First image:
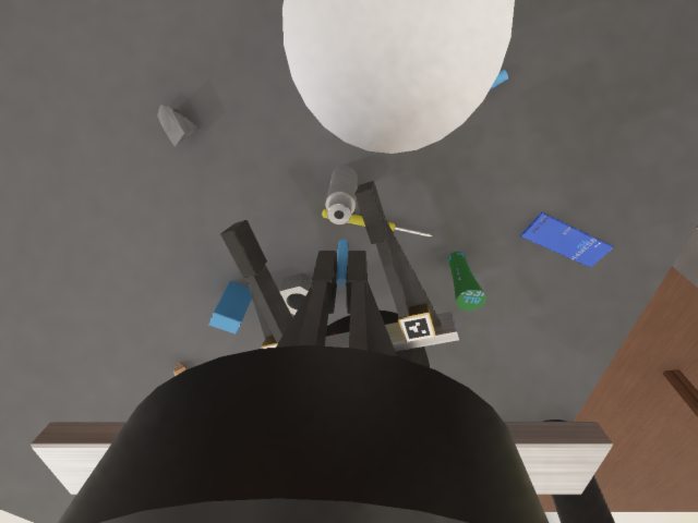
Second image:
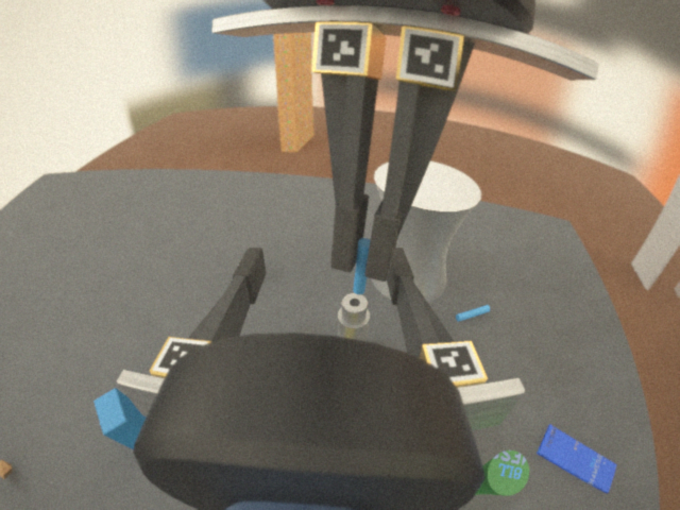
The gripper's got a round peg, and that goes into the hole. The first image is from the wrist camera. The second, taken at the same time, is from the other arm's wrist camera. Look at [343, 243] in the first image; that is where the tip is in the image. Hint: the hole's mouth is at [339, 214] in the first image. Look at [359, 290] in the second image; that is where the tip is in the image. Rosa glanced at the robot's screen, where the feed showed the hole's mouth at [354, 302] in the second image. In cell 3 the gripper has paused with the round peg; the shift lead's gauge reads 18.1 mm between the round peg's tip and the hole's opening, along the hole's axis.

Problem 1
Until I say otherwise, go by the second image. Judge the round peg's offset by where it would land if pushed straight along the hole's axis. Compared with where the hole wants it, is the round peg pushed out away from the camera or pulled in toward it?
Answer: Pulled in

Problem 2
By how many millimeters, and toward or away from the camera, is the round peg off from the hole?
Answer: 7.4 mm toward the camera.

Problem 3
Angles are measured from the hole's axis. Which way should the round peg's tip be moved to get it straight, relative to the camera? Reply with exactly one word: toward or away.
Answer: toward

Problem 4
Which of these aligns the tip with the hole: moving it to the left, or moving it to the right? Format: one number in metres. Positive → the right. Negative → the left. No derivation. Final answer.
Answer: -0.0016

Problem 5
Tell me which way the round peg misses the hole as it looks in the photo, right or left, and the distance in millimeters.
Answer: Right, 1.6 millimeters
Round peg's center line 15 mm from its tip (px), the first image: [342, 261]
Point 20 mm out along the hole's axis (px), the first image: [336, 234]
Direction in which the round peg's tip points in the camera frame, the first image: [-0.02, -0.65, 0.76]
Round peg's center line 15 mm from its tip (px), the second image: [362, 268]
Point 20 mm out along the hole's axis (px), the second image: [356, 275]
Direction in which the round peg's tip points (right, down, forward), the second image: [-0.04, 0.71, 0.71]
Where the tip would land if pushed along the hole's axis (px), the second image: [357, 314]
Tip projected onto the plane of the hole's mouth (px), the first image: [345, 225]
